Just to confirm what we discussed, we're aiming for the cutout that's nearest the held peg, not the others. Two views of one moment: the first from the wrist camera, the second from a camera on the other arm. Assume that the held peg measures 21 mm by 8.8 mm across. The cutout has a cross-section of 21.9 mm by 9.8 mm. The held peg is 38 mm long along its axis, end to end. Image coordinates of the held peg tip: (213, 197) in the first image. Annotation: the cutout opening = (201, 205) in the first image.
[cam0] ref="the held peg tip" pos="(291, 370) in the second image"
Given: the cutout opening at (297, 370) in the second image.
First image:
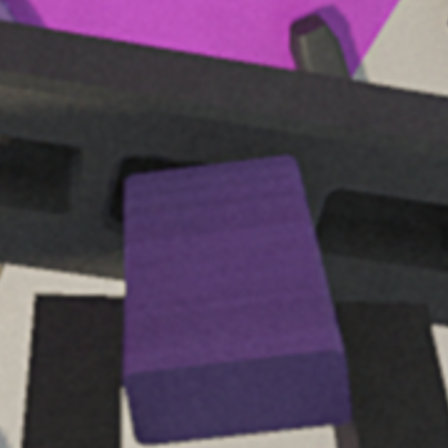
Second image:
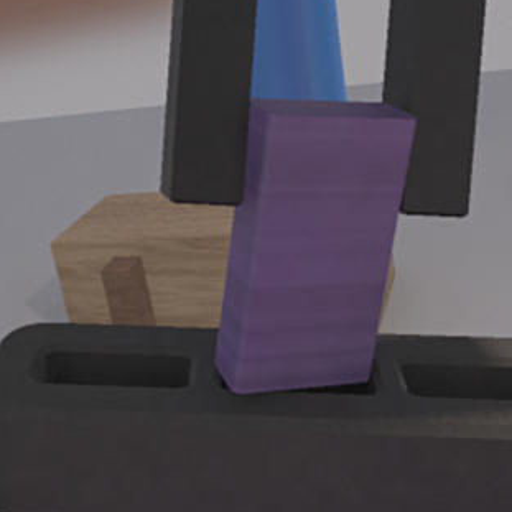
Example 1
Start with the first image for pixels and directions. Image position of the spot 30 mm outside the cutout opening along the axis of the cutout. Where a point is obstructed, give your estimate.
(242, 359)
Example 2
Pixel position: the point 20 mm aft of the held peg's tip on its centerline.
(224, 290)
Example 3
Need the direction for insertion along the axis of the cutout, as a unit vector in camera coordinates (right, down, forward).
[-0.07, -0.40, 0.91]
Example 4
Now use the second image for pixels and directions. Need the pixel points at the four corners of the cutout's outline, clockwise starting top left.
(221, 351), (368, 356), (378, 391), (220, 386)
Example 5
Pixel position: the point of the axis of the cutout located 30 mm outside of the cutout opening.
(307, 171)
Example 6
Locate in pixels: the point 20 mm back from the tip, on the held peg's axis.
(312, 239)
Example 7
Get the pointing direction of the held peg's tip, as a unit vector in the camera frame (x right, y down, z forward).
[-0.11, 0.96, 0.27]
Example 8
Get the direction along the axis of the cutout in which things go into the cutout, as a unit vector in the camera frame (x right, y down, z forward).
[-0.02, 0.96, 0.27]
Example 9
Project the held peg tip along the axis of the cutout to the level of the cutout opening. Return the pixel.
(291, 377)
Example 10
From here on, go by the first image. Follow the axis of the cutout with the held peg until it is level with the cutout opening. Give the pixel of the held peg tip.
(212, 192)
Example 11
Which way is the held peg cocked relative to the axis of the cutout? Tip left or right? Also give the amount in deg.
Right, 5°
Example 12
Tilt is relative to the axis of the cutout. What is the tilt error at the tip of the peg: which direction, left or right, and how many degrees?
Right, 5°
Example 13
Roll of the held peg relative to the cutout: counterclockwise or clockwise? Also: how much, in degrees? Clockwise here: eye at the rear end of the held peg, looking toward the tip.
Counterclockwise, 21°
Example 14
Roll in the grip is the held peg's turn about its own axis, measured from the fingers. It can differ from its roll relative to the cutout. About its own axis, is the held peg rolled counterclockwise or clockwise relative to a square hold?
Counterclockwise
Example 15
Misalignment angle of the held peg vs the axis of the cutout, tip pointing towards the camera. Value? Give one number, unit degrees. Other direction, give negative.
-3
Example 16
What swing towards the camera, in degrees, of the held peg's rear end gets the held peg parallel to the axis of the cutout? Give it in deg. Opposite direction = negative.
-3
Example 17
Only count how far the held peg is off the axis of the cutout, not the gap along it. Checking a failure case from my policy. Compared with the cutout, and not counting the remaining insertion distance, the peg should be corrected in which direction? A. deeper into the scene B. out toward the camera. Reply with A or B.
A
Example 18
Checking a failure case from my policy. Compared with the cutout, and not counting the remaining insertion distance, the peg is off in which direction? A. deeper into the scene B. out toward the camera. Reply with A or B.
B
